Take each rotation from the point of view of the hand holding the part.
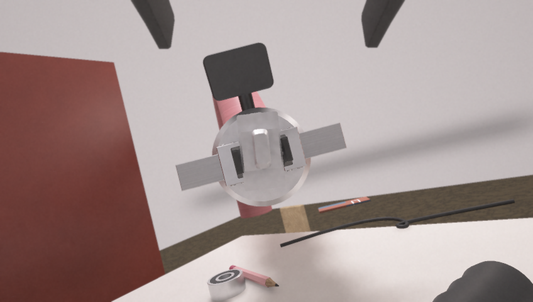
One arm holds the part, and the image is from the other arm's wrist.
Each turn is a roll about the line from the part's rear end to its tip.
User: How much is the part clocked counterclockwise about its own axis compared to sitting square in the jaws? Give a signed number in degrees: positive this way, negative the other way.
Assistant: 8.1
